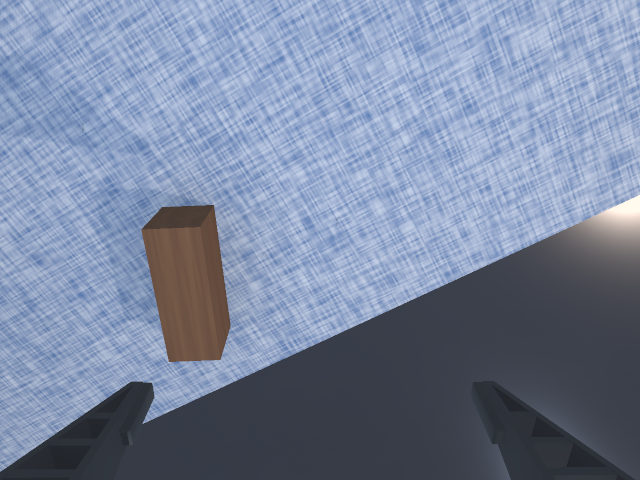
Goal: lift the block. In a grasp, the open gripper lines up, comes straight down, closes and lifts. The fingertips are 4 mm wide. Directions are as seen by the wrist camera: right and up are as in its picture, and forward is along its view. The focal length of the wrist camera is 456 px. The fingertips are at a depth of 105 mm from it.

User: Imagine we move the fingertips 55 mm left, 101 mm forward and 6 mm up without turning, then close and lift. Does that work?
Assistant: Yes.

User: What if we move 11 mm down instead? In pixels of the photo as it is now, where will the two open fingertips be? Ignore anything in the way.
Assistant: [154, 436] and [471, 435]
